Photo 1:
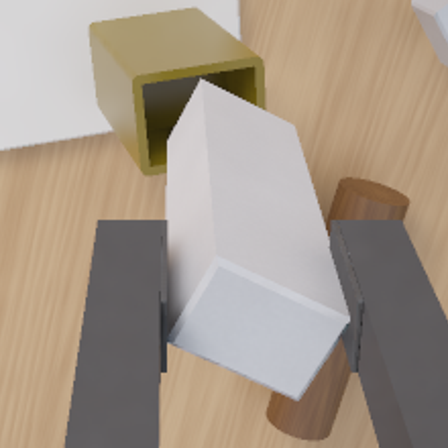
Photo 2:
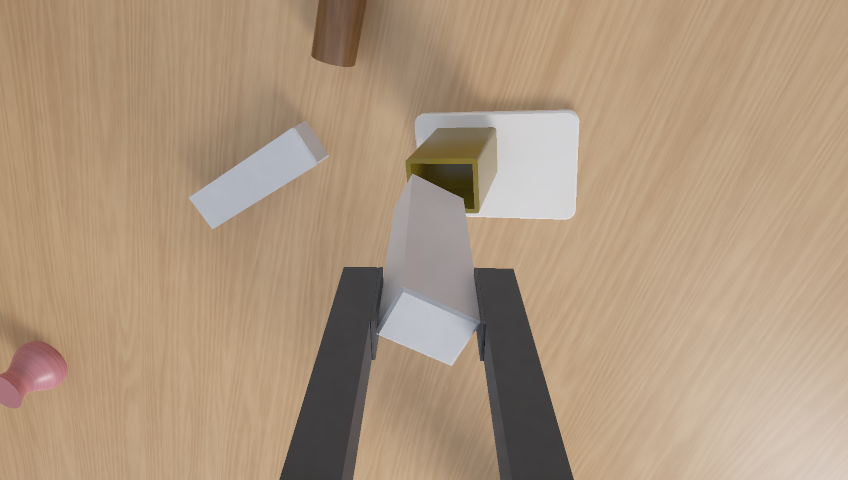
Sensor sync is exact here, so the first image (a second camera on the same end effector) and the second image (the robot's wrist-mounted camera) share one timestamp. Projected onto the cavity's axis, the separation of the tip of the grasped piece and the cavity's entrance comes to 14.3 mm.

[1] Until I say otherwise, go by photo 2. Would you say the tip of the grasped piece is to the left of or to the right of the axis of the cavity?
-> left

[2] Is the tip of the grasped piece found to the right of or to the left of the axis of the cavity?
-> left

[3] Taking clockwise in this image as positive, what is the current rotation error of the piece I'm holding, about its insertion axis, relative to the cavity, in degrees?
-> +32.0°

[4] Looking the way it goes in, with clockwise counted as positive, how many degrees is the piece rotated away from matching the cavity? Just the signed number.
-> +32.0

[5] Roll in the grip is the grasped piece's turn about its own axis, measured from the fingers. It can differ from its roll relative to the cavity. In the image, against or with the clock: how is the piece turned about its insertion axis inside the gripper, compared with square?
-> with the clock

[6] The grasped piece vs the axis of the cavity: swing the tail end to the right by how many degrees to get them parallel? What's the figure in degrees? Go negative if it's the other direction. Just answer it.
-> -14.6

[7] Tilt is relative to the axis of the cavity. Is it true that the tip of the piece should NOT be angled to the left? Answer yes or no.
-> yes

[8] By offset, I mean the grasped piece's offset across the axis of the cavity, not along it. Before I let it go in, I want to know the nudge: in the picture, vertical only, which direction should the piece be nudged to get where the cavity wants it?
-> Up

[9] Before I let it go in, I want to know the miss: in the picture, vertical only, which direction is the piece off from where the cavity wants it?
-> Down
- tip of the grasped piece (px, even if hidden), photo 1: [230, 132]
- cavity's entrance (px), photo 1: [202, 117]
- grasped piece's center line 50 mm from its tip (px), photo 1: [245, 237]
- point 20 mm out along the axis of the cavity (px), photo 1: [230, 148]
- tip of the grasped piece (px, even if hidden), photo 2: [428, 202]
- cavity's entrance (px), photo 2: [442, 186]
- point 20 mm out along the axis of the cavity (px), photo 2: [429, 205]
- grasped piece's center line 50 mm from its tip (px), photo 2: [428, 267]
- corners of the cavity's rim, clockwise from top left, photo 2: [410, 163], [472, 163], [474, 208], [414, 207]
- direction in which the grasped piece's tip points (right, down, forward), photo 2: [0.01, -0.43, 0.90]
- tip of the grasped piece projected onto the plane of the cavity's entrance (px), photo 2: [438, 188]
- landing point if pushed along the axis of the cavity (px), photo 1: [209, 111]

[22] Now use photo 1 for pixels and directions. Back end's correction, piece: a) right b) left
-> a

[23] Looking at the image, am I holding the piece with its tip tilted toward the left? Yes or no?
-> No

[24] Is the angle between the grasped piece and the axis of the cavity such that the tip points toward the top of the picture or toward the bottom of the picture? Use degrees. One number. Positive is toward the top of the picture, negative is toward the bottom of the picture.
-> 0.6
